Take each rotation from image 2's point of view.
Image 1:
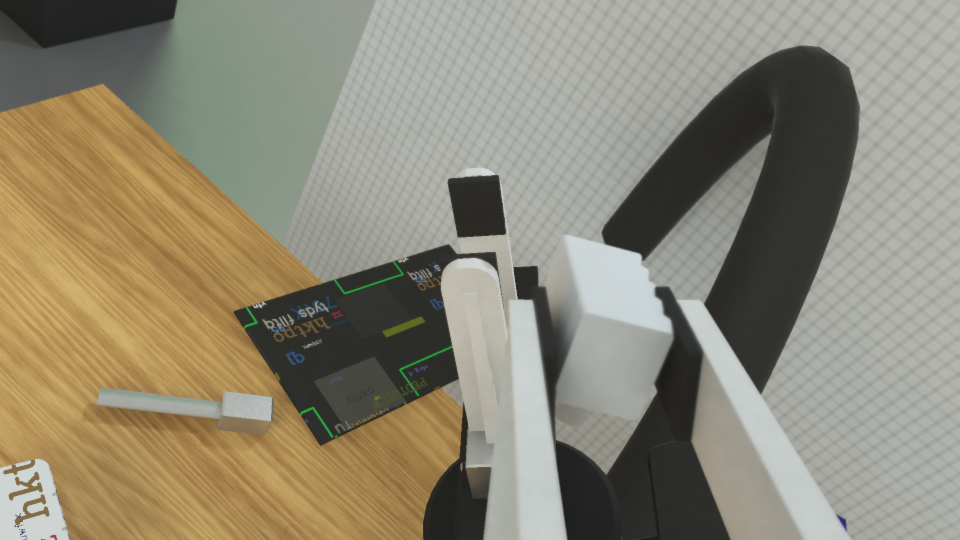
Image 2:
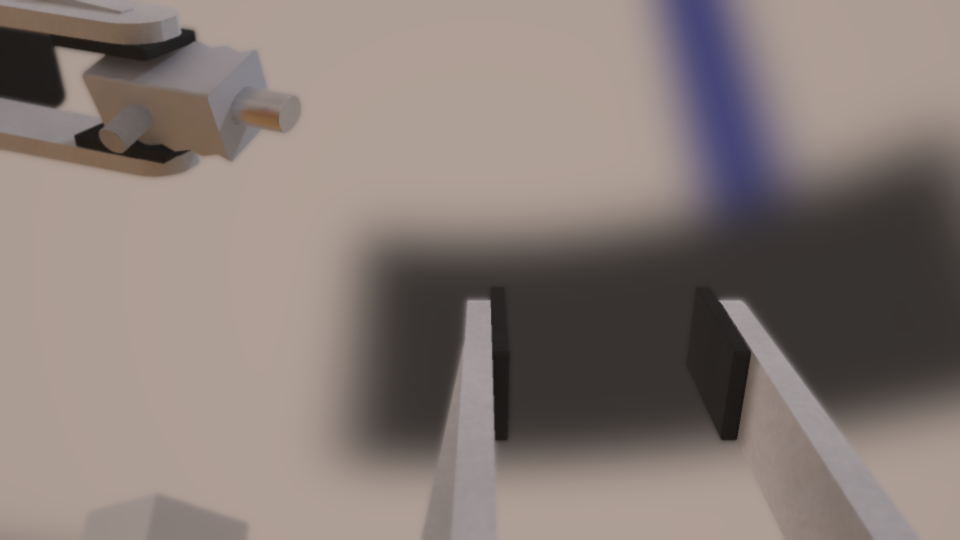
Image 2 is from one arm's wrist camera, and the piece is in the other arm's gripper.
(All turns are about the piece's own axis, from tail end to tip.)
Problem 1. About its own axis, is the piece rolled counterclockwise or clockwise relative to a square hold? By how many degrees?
counterclockwise, 16°
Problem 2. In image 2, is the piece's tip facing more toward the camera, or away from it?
toward
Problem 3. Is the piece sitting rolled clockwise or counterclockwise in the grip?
counterclockwise
